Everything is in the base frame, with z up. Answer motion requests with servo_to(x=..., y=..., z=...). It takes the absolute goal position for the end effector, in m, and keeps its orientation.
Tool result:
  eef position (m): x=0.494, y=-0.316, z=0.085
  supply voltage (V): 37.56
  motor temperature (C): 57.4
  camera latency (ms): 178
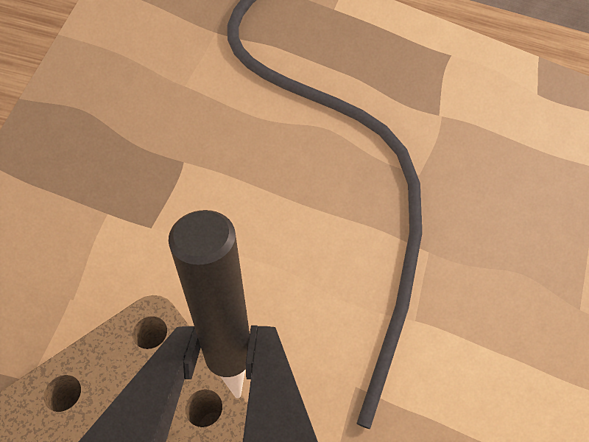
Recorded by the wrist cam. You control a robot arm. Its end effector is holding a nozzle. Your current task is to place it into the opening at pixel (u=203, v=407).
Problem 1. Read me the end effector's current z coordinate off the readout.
0.085
